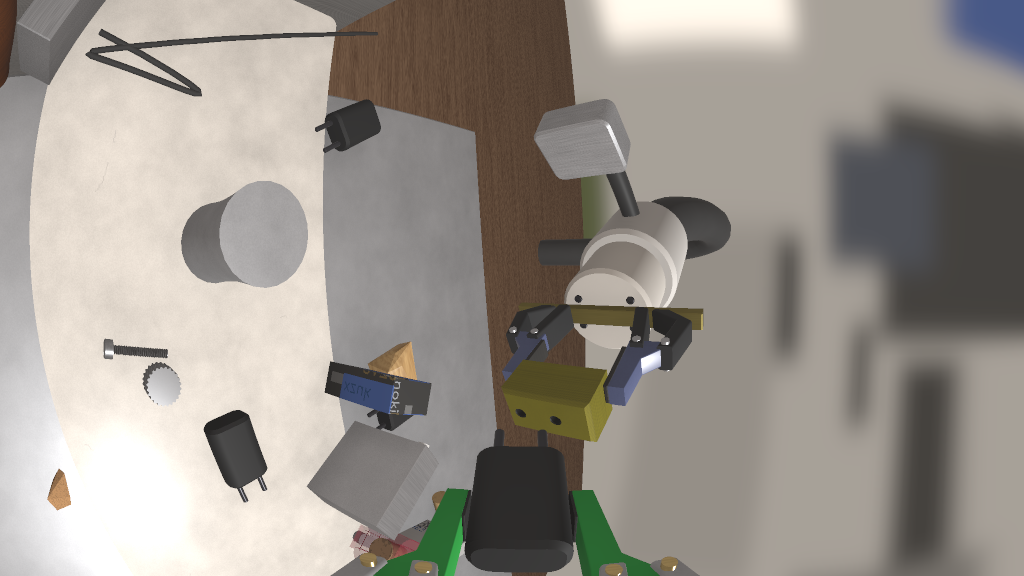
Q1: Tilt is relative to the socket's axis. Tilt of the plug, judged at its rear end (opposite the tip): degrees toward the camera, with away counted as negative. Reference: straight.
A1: 21°

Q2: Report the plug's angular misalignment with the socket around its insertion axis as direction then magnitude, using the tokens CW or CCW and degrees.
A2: CW 14

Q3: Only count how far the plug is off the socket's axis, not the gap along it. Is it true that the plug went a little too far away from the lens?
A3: No

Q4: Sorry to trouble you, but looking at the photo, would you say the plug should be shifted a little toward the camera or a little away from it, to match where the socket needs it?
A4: away

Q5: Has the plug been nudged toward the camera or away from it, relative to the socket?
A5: Toward it

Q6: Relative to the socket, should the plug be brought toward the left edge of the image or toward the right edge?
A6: It should be brought toward the right edge.

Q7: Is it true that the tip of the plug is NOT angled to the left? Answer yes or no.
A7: no
